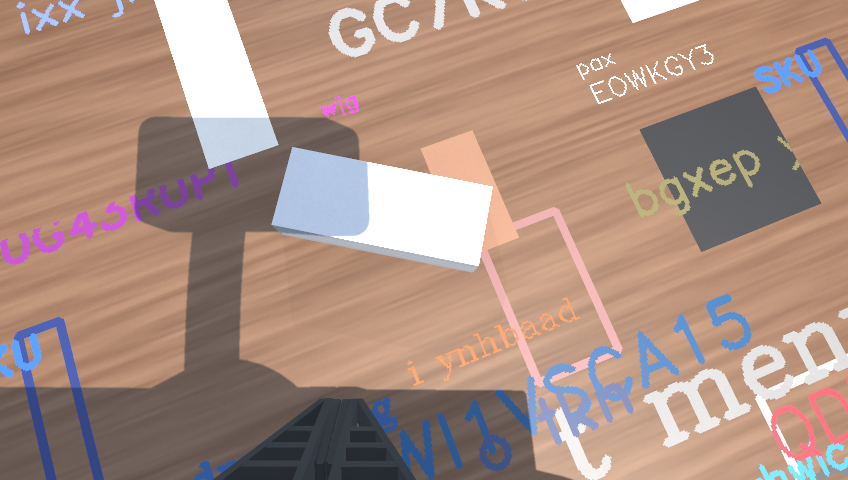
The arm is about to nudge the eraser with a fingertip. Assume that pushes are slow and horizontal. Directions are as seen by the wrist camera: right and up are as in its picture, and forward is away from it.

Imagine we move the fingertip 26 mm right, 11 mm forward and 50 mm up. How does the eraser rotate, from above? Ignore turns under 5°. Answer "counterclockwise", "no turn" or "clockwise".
counterclockwise
